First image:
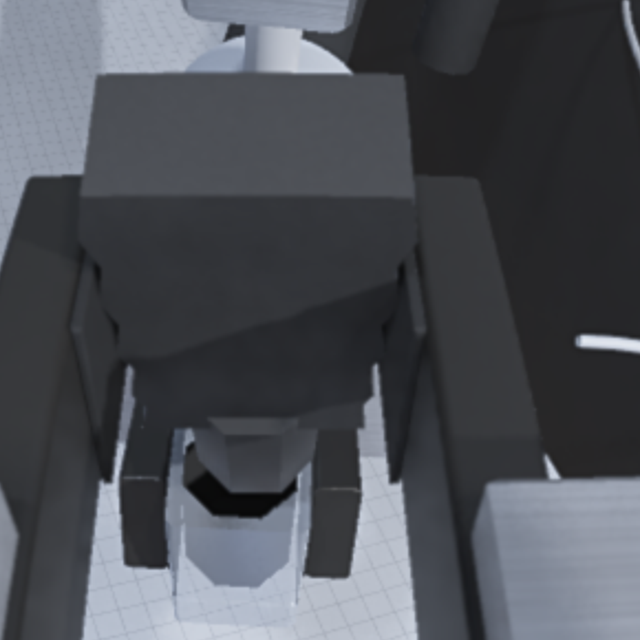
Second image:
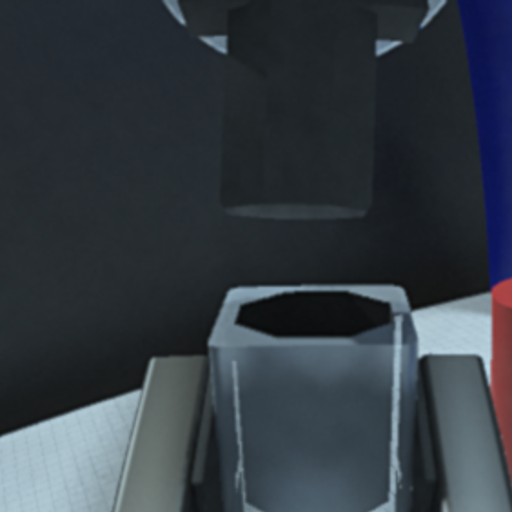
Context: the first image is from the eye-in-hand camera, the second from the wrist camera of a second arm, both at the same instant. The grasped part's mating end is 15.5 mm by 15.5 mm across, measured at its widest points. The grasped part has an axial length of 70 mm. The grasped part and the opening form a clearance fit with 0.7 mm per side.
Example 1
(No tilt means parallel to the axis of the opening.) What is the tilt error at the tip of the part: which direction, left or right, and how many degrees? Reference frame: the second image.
Left, 2°
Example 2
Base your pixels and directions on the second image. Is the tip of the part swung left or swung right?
It's swung left.
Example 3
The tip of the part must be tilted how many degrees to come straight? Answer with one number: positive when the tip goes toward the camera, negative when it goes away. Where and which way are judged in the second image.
-17°
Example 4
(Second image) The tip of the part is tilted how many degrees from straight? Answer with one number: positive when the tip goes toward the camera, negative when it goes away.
+17°
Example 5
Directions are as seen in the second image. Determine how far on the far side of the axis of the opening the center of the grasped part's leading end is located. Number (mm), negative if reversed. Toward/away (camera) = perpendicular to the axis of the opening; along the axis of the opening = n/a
+2
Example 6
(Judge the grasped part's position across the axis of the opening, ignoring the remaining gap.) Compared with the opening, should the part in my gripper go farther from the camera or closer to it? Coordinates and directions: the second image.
It should go closer to the camera.
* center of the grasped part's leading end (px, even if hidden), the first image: (256, 439)
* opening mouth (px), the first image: (240, 468)
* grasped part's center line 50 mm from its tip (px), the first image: (250, 261)
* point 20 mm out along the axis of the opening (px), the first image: (243, 384)
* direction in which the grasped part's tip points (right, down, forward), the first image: [-0.06, 0.38, 0.92]
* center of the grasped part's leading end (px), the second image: (295, 212)
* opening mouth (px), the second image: (315, 312)
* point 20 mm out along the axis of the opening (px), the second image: (313, 128)
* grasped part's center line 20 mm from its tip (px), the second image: (301, 35)
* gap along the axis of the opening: 11 mm
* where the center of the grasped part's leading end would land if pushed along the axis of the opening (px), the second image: (297, 306)
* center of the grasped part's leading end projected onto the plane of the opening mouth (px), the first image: (253, 481)
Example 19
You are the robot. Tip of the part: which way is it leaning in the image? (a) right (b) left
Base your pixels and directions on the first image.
a
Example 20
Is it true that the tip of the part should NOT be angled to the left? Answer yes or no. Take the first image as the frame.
no
